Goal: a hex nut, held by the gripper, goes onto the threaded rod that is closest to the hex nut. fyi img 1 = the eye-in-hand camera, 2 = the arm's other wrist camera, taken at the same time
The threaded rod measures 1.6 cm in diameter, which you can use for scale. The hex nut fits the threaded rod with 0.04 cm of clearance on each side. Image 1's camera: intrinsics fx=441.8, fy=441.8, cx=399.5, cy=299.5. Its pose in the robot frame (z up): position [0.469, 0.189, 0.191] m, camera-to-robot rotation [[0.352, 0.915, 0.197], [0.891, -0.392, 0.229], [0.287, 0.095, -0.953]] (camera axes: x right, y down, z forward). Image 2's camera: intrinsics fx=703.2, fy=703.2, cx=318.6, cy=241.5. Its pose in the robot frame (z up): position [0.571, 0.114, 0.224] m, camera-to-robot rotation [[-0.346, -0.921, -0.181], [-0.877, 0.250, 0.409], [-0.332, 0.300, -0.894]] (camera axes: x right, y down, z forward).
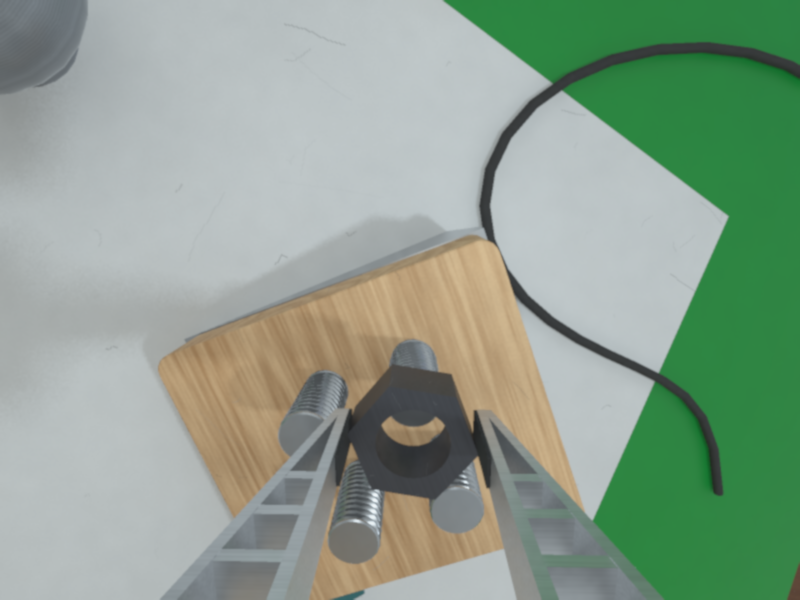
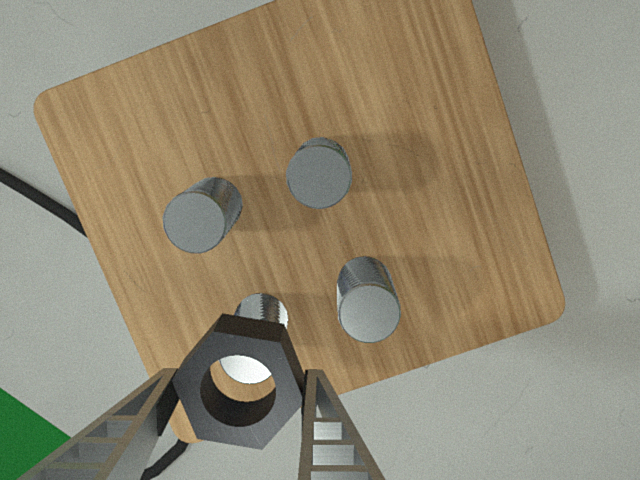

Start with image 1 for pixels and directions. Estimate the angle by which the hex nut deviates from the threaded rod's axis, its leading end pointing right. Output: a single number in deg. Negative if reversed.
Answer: 0
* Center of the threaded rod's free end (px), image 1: x=413, y=402
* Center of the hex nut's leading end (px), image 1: x=413, y=415
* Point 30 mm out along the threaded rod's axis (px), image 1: x=413, y=467
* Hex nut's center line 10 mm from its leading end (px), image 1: x=413, y=436
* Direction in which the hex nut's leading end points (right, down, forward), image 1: [0.03, -0.22, 0.97]
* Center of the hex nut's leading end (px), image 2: x=245, y=368
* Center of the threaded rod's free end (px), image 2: x=248, y=356
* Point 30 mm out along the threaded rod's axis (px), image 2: x=232, y=407
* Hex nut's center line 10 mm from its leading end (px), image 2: x=240, y=385
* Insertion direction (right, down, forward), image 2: [0.02, -0.20, 0.98]
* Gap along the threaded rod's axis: 8.0 mm
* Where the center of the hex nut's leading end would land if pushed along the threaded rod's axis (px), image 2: x=249, y=356
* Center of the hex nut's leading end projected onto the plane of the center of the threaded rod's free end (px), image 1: x=413, y=401

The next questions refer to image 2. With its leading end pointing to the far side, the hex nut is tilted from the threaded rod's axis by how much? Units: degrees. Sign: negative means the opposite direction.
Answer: 0
